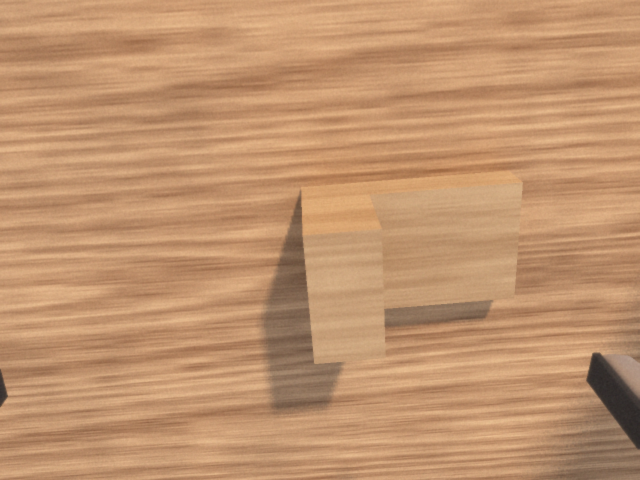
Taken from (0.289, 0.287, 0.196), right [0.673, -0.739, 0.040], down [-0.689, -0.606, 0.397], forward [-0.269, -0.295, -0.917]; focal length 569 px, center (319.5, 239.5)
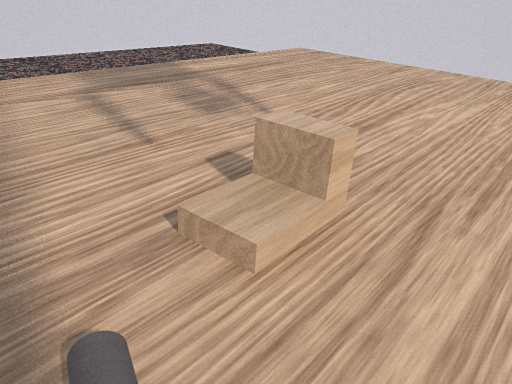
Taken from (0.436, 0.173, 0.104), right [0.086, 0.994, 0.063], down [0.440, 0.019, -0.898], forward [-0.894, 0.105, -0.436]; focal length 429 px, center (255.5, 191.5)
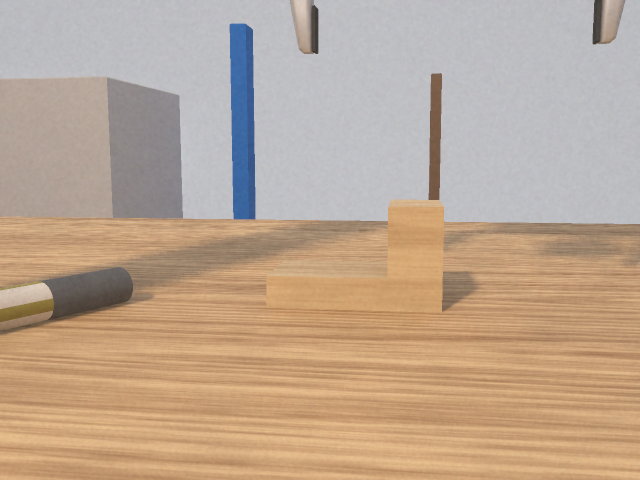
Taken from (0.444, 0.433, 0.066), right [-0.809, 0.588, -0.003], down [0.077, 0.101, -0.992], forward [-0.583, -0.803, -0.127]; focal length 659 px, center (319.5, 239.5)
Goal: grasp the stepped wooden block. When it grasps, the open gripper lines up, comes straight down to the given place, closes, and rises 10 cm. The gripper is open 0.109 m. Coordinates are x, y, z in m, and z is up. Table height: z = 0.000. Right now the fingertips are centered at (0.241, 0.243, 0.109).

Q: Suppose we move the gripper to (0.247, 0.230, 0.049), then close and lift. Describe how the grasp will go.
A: The fingers miss it, and close on air.

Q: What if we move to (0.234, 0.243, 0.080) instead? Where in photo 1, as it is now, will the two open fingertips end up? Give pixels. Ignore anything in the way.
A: (45, 323) and (505, 313)

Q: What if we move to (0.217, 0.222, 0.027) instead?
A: (134, 307) and (454, 300)

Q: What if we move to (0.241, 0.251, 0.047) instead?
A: (82, 227) and (469, 221)
